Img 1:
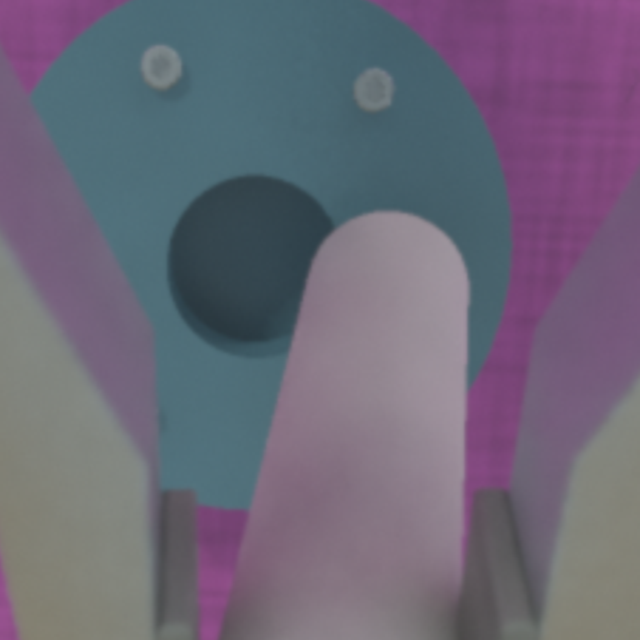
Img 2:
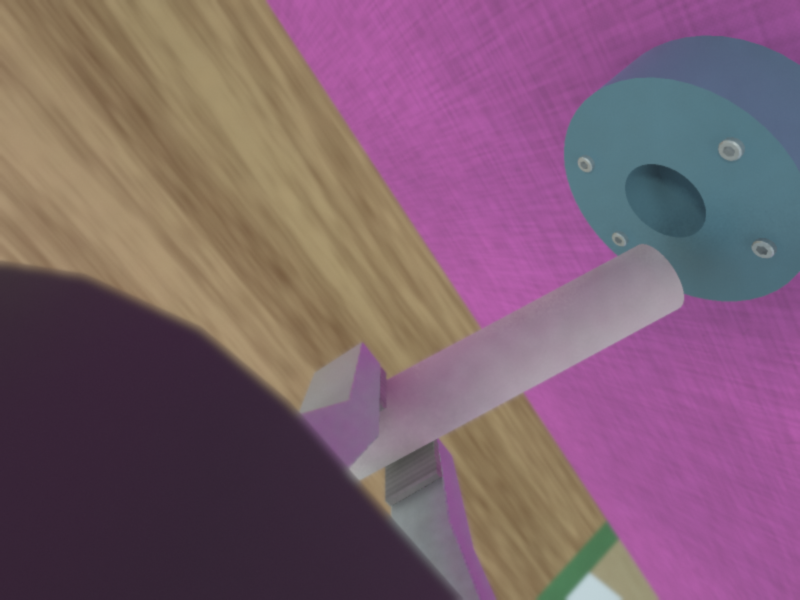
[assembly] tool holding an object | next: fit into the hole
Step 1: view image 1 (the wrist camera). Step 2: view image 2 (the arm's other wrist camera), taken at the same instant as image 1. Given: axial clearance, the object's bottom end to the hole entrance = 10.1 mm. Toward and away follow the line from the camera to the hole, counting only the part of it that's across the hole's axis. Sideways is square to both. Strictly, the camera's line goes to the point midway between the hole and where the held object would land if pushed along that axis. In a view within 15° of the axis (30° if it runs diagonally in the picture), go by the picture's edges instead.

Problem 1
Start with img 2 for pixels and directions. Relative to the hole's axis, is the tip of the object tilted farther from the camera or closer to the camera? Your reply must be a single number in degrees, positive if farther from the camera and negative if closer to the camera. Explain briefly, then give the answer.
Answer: If it were straight, the object would be seen about 56° from end-on
It's seen about 65° from end-on
Its back end leans 65 - 56 = 9° farther from the camera, so its tip points closer to the camera
Final answer: -9
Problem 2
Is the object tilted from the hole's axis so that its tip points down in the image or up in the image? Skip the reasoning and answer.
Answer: down
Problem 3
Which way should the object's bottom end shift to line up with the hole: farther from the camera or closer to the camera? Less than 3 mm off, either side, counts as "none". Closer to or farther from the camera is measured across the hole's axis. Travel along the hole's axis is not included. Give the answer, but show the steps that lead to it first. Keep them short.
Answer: Tip at x=657, y=276, hole at x=663, y=201
Gap along the axis ≈ 10.1 mm
Pushed straight in, it lands at x=683, y=251
Its miss has a component of 24.9 px farther from the camera
Scale that way ≈ 2.85 px/mm
Offset = 24.9 / 2.85 = 8.7 mm
Final answer: closer
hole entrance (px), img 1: x=255, y=268
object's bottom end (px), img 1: x=387, y=290
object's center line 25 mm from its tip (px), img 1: x=374, y=390
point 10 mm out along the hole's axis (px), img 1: x=256, y=278
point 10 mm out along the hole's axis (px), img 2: x=636, y=227
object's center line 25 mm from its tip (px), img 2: x=566, y=325
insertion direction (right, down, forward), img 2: [0.74, -0.62, 0.24]
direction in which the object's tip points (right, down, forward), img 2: [0.88, -0.47, 0.02]
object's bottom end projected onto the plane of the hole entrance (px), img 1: x=379, y=280
